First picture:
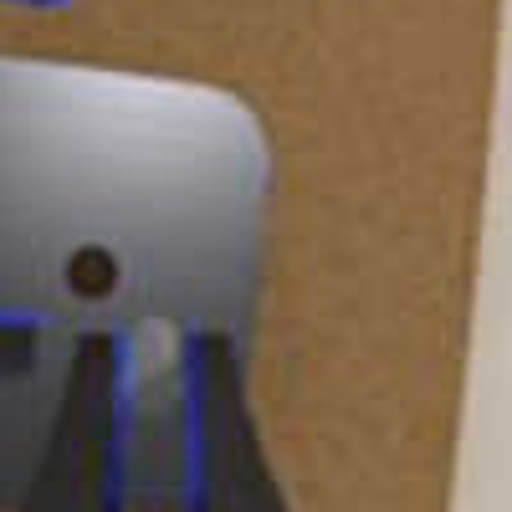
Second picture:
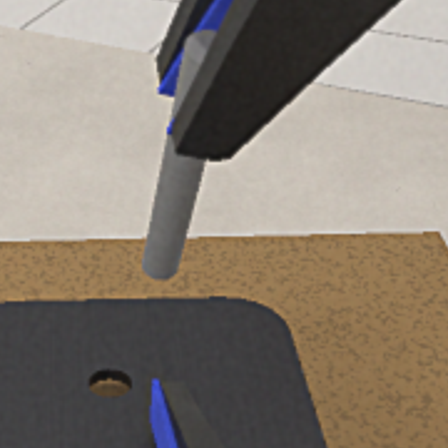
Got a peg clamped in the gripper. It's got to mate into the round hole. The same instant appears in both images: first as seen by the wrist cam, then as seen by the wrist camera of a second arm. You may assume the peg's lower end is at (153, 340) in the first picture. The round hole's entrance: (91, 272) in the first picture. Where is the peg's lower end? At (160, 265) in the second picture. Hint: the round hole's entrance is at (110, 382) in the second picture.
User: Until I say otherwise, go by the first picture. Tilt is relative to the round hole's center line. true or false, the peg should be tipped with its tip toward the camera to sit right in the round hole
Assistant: true
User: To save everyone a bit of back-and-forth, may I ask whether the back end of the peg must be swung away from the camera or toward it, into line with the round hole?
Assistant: Away
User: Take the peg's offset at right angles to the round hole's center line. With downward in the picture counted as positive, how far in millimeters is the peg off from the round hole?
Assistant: +7.6 mm
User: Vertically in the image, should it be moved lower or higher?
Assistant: Higher
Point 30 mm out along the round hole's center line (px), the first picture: (172, 282)
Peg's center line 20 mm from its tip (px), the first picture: (153, 356)
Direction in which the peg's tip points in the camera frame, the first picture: [0.00, -0.11, 0.99]
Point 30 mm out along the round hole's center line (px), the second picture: (114, 239)
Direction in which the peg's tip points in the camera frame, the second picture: [-0.01, 0.46, 0.89]
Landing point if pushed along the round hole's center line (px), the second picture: (152, 380)
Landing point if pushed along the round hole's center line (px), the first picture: (88, 326)
